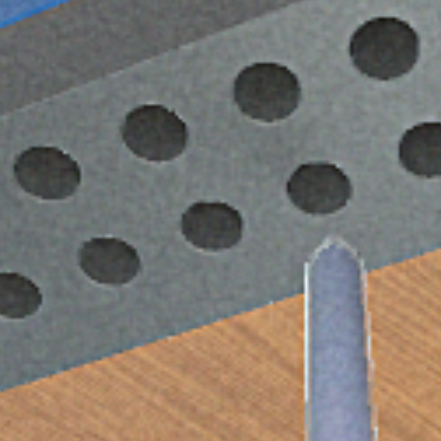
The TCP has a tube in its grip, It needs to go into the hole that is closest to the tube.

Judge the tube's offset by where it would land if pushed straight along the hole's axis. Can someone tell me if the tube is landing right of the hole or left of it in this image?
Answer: It's landing right of it.
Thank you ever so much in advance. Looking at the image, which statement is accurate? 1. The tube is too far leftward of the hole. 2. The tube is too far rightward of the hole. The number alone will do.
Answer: 2
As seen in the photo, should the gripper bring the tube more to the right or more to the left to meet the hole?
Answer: It should bring it more to the left.
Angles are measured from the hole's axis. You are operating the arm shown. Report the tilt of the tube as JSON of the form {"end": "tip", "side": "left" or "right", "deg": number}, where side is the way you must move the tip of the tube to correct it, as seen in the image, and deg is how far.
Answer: {"end": "tip", "side": "right", "deg": 3}
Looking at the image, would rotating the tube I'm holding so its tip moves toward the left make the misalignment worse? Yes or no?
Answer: Yes
